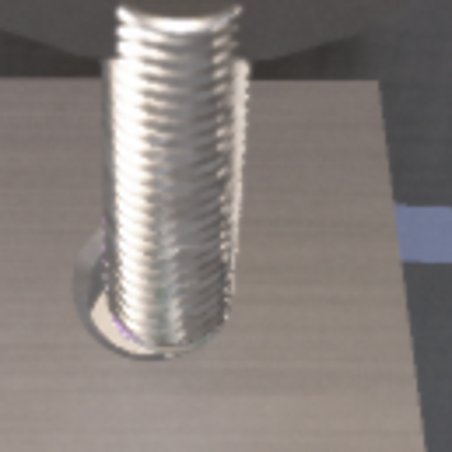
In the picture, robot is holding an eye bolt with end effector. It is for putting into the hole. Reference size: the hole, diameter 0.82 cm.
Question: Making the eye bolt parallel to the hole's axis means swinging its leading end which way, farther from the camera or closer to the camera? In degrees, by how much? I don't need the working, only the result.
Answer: 1° closer
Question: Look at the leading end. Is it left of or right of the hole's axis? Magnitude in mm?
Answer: 1.1 mm right
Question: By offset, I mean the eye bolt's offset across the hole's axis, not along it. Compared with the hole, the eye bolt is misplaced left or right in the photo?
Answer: Right
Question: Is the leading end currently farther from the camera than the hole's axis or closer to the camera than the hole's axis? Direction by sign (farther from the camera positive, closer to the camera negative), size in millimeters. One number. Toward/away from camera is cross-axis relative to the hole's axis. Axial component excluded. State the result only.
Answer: -1.9
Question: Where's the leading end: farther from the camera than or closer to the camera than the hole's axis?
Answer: closer
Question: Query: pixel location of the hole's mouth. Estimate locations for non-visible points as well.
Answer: (151, 282)
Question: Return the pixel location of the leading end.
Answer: (168, 294)
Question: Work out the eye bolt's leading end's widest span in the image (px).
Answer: 124
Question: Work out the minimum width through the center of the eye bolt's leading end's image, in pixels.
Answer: 120
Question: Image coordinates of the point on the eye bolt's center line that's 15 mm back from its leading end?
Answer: (173, 148)
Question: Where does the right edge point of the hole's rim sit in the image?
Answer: (216, 282)
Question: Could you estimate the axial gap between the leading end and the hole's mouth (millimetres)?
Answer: 1.9
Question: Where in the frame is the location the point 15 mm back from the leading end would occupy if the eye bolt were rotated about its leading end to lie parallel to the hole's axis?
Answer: (170, 143)
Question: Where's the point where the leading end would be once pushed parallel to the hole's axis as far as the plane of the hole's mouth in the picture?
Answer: (168, 311)
